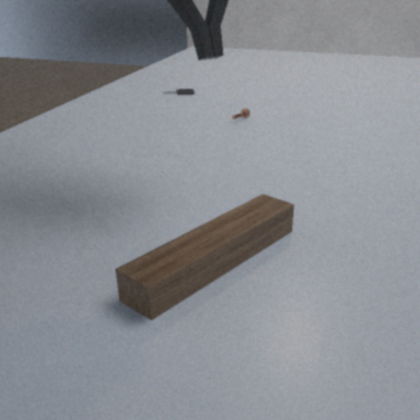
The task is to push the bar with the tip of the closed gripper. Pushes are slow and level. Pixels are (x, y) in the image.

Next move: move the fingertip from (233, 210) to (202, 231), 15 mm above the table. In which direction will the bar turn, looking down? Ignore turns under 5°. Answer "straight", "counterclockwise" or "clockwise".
straight
